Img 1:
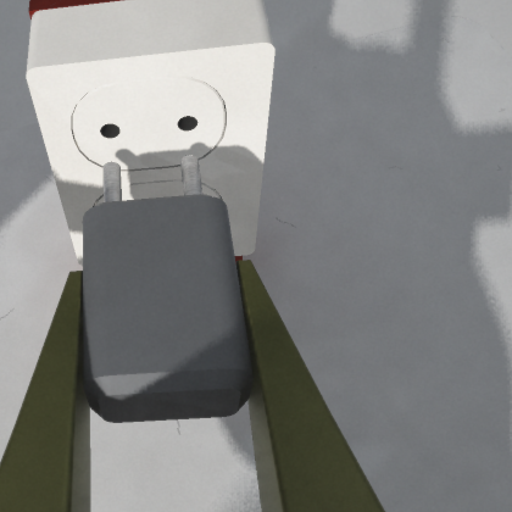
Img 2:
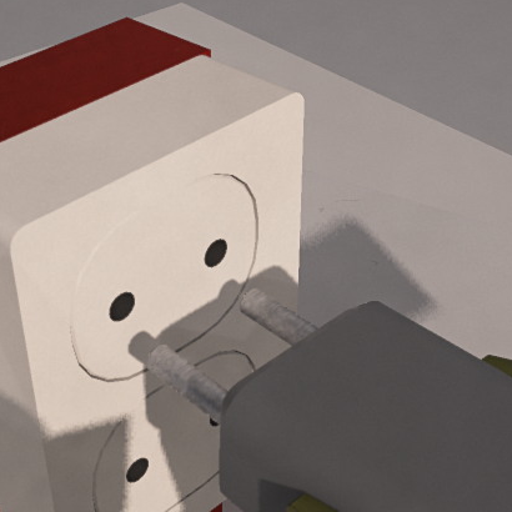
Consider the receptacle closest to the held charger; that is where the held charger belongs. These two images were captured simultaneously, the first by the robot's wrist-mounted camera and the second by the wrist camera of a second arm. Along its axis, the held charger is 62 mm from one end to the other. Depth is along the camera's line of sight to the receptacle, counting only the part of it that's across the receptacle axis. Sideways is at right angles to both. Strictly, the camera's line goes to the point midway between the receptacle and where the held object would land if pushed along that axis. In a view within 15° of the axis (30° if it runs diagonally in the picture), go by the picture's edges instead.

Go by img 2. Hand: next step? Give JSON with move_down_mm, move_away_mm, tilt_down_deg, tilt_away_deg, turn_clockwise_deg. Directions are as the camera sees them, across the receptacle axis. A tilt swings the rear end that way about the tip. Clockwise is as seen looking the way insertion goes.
{"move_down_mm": -3.2, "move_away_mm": -3.6, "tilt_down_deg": 0, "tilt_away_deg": -2, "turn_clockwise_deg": -1}
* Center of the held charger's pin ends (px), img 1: [150, 162]
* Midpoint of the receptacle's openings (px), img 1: [148, 127]
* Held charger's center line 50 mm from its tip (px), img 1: [164, 348]
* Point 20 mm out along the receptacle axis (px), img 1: [152, 189]
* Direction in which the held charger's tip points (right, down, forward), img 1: [-0.02, -0.84, 0.54]
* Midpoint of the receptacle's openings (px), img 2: [170, 279]
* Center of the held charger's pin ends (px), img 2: [203, 327]
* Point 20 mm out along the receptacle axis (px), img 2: [267, 342]
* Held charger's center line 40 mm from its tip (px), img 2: [434, 487]
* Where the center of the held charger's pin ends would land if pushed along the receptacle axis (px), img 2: [170, 304]
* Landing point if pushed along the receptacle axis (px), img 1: [148, 141]
